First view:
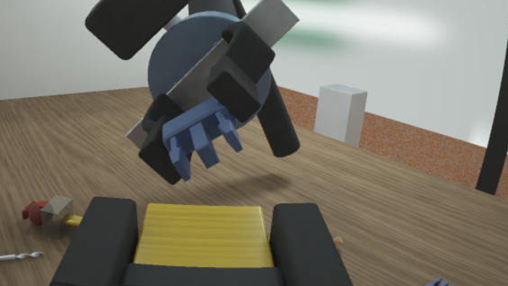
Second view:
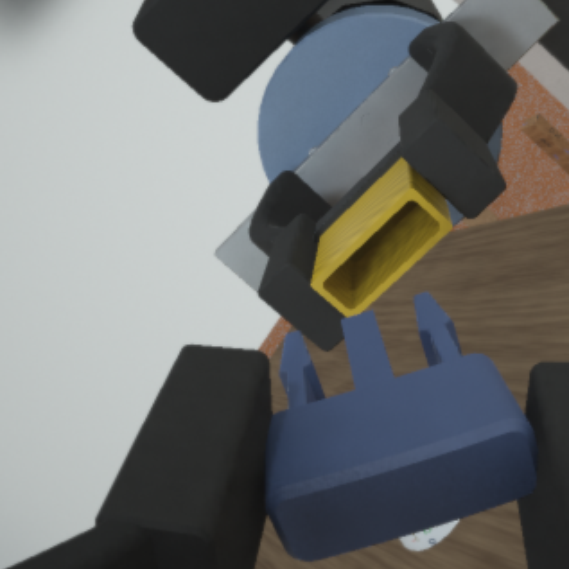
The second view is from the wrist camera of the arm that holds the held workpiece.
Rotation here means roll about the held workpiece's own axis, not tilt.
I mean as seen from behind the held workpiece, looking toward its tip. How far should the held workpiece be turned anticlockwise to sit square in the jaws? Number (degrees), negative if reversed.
-17
